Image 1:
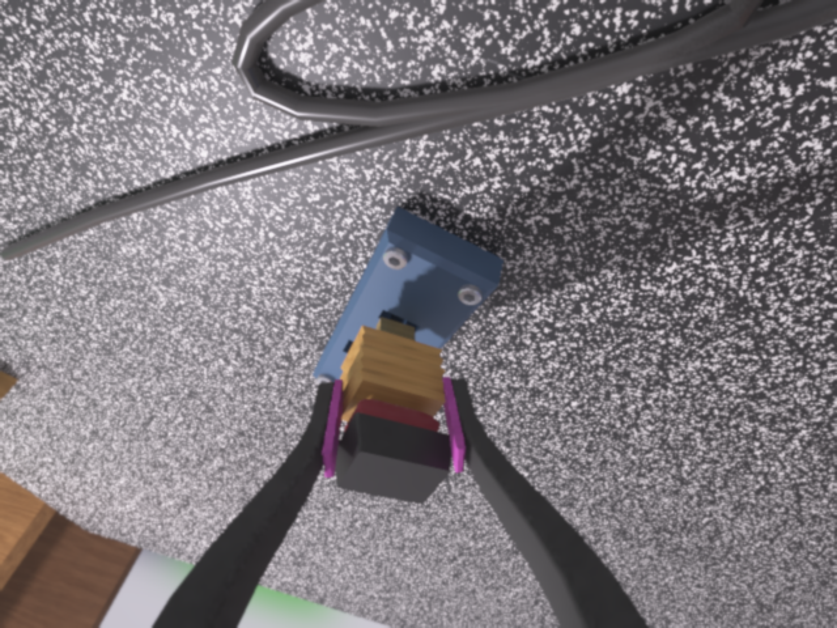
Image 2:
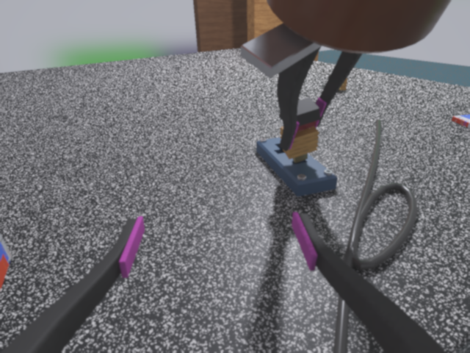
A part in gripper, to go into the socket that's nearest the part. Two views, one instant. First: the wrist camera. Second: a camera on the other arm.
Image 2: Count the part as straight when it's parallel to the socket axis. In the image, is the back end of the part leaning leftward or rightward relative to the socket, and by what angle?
Leftward, 2°
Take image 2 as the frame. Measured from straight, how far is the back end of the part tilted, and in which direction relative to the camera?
20°, toward the camera
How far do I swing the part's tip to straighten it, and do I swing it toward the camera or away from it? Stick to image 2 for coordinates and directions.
20°, toward the camera
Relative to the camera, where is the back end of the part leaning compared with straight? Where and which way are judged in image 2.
Toward the camera
